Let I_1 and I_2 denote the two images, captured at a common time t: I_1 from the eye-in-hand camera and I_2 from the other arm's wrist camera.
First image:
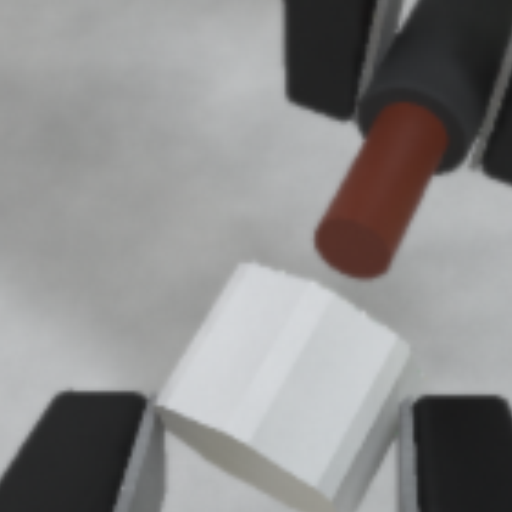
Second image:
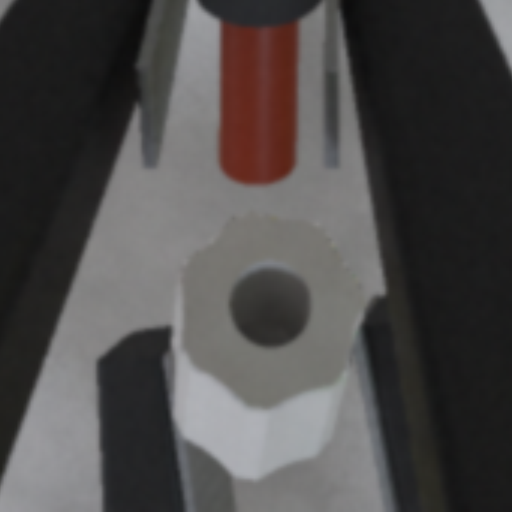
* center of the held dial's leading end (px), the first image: [328, 323]
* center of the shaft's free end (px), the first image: [352, 249]
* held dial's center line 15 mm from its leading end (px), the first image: [250, 460]
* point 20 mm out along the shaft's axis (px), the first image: [280, 390]
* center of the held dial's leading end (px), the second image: [270, 303]
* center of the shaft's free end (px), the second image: [258, 159]
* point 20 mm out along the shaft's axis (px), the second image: [256, 313]
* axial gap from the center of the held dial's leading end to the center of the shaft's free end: 14.1 mm
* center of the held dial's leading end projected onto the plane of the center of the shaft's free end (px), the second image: [272, 189]
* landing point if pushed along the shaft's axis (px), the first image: [377, 225]
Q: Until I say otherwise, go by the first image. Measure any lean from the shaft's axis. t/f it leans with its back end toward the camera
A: false
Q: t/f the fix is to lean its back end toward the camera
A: true
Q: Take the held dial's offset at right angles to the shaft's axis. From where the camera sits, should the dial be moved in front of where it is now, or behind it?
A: behind
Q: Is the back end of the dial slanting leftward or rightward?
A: It slants leftward.
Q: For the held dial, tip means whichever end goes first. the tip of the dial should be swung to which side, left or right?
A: left
